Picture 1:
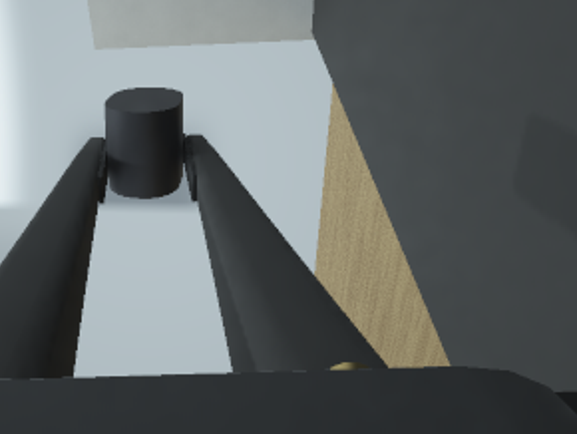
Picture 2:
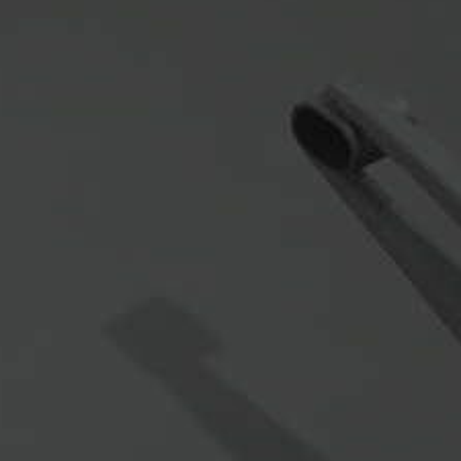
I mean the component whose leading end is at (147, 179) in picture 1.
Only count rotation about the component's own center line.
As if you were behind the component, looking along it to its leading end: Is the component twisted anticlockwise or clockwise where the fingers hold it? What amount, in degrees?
clockwise, 11 deg
